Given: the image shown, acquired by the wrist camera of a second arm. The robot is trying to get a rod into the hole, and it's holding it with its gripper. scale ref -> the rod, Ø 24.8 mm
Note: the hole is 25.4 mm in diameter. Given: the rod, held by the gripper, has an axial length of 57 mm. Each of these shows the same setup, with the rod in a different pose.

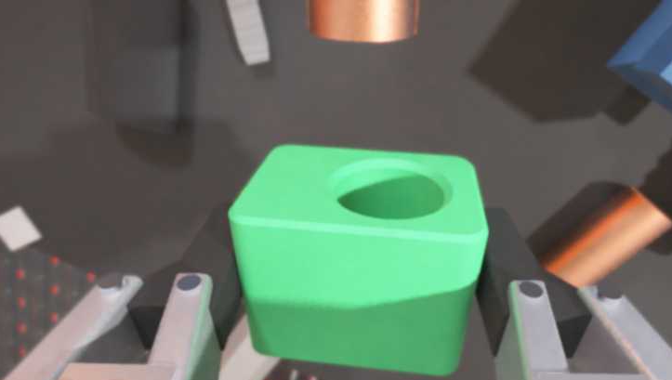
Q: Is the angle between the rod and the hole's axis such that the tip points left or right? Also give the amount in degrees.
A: 0°
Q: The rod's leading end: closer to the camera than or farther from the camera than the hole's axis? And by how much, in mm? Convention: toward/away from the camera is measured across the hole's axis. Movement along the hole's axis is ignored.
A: 20.3 mm farther
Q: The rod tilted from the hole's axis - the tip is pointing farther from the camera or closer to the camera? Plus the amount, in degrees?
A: 0°
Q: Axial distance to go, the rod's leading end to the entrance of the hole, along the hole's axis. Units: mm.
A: 29.2 mm

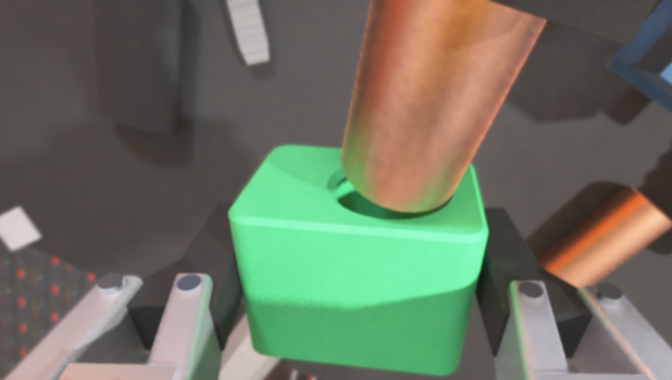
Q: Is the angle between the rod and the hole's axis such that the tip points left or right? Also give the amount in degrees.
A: 11° left
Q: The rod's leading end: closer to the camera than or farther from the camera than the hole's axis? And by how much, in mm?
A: 5.4 mm closer
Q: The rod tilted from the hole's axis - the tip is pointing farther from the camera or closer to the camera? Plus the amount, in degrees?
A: 19° farther
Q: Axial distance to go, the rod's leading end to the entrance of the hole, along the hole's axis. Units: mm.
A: 8.0 mm

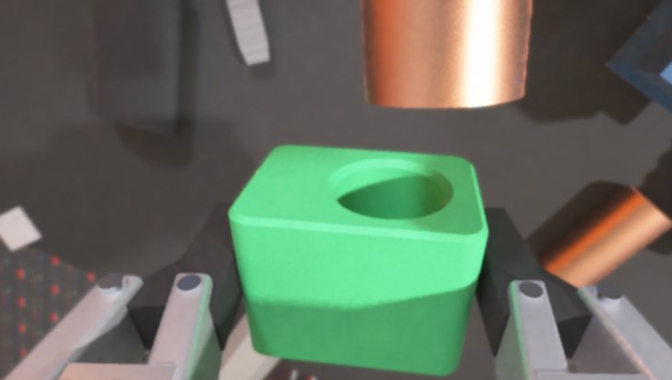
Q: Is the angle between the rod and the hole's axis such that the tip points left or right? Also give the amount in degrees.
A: 6° right
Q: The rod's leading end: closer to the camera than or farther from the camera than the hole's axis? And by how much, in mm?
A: 16.4 mm closer
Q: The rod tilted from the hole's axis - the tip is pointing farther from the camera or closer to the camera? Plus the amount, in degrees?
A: 10° closer
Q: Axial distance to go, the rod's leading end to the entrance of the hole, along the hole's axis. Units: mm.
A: 26.0 mm

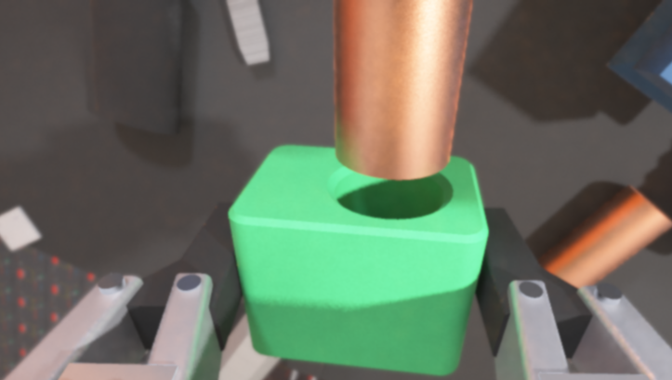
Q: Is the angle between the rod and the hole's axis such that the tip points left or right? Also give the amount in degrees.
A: 0°
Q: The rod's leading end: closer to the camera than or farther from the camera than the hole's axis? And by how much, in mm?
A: 0.0 mm
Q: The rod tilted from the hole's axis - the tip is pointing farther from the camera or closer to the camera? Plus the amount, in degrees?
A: 0°
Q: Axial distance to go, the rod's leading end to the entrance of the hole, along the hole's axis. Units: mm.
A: 8.1 mm

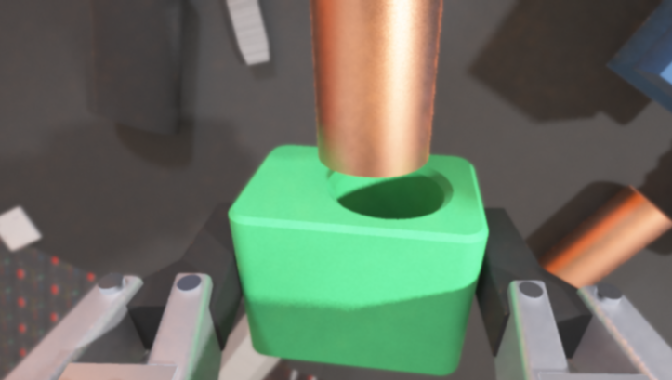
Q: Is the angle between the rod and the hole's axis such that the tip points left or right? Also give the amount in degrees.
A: 1° right
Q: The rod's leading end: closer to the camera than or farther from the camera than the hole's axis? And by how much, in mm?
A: 2.7 mm farther
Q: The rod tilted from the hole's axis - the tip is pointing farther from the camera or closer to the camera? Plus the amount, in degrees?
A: 2° closer
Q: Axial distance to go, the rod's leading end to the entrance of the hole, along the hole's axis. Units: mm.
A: 6.4 mm

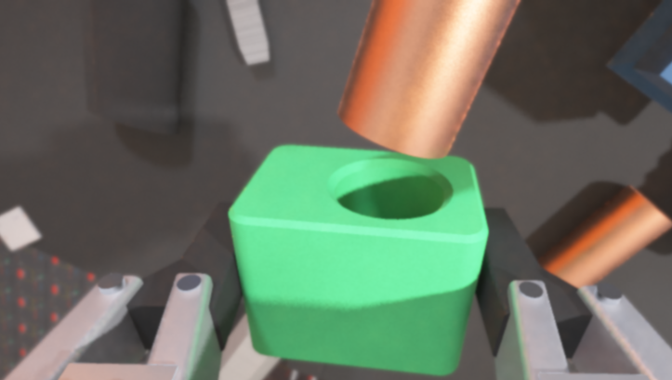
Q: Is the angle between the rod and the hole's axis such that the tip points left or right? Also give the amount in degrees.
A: 17° left
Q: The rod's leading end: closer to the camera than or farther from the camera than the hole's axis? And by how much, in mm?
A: 0.0 mm
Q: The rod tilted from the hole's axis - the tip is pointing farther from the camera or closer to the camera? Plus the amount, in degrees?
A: 5° closer
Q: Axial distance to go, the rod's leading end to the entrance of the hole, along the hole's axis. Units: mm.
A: 13.3 mm

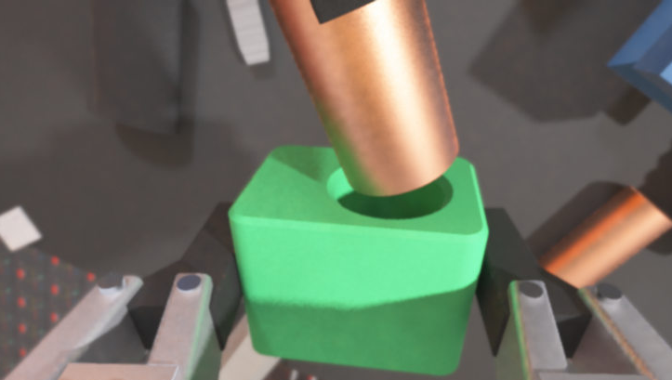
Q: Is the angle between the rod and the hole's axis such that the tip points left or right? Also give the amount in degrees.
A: 20° right
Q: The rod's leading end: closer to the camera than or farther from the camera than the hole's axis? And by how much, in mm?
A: 1.6 mm closer
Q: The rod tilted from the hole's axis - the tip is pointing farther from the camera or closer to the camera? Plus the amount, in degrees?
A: 7° farther
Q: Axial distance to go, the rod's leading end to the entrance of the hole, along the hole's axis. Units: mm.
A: 7.3 mm

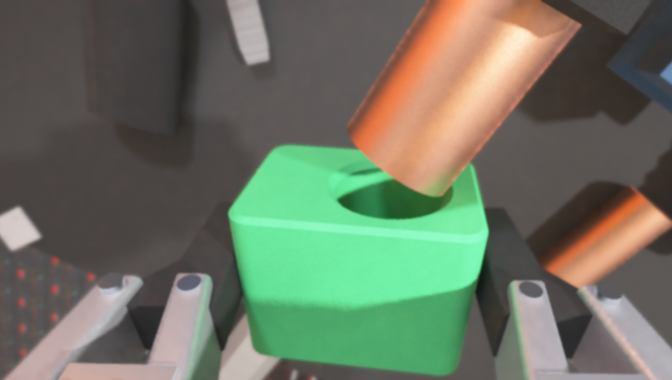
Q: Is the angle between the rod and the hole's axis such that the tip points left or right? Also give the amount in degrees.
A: 31° left
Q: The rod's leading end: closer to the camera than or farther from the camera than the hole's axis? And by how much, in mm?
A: 2.9 mm closer
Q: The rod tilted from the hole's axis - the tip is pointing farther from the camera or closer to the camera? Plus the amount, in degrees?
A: 7° closer
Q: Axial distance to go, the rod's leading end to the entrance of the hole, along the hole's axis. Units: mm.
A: 8.2 mm
